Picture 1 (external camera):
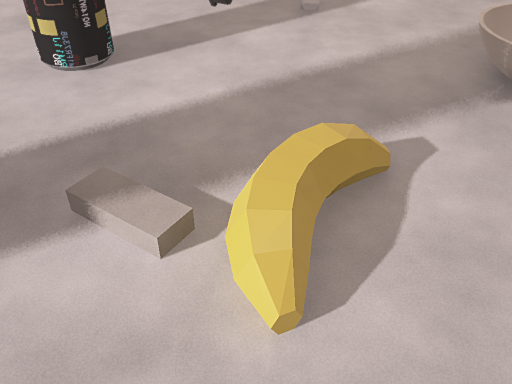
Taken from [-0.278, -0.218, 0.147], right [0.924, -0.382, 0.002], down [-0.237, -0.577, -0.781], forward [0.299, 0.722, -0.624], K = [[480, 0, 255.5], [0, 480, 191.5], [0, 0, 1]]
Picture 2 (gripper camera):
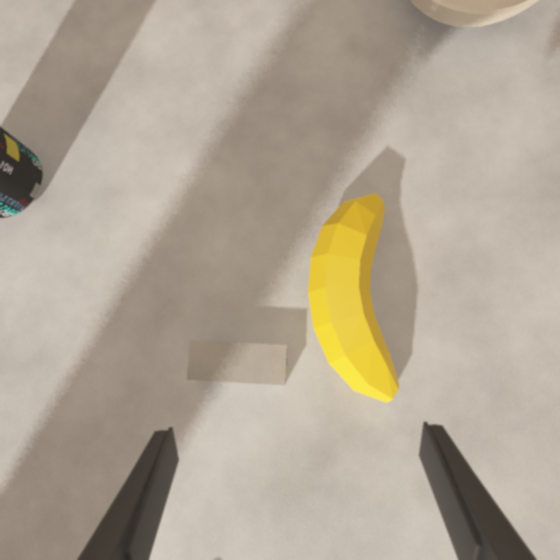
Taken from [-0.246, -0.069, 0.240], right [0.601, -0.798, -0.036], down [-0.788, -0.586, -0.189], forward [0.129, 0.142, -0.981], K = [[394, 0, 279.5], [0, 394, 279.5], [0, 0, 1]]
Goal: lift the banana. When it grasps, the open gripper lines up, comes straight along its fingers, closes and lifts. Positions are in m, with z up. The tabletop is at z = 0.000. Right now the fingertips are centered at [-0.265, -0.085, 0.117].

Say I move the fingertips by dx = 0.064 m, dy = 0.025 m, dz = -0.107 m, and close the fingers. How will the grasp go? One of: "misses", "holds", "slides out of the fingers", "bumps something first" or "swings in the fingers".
holds
